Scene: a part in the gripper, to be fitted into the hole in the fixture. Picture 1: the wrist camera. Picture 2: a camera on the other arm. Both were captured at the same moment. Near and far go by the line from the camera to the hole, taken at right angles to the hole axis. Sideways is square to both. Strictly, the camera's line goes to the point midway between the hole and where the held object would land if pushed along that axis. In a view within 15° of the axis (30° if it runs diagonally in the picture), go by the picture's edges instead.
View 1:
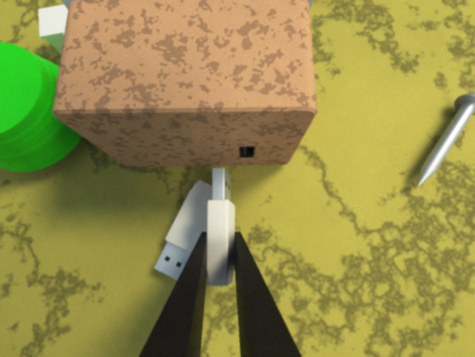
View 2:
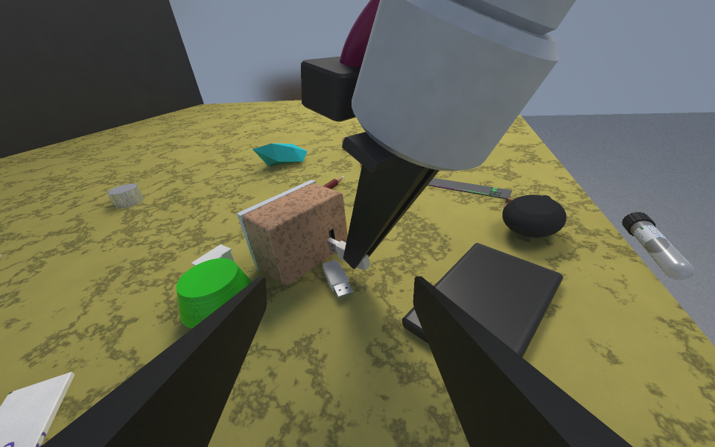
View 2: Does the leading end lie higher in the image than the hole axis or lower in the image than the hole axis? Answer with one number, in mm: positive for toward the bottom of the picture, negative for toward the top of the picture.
6.8

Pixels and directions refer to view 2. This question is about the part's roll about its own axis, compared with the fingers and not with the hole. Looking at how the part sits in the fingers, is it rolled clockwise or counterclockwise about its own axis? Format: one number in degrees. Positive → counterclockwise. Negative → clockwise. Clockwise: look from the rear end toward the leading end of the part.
13

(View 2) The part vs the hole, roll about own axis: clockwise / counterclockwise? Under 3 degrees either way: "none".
counterclockwise

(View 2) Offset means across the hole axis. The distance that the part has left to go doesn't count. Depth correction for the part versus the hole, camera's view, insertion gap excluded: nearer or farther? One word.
farther

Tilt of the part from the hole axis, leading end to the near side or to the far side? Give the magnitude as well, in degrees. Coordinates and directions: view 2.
0 degrees

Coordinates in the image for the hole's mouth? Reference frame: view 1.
[246, 152]

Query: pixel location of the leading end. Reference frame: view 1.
[221, 171]

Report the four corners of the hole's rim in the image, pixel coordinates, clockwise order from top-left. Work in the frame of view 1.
[240, 146], [253, 146], [252, 156], [240, 157]

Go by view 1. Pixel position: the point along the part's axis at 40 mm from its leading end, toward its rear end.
[221, 281]

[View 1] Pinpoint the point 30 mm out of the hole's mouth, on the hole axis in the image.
[248, 230]

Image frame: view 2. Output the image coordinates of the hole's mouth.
[332, 236]

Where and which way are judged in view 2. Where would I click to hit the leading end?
[329, 244]

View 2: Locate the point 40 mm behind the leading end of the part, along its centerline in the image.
[366, 262]

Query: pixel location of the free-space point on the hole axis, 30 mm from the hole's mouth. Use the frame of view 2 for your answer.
[357, 248]

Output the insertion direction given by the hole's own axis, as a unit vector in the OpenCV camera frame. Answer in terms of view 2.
[-0.74, -0.31, 0.60]

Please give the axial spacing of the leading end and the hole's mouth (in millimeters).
7.8 mm

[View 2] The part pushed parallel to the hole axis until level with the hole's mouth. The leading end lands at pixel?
[323, 240]

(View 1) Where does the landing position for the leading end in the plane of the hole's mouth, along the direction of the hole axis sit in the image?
[222, 151]
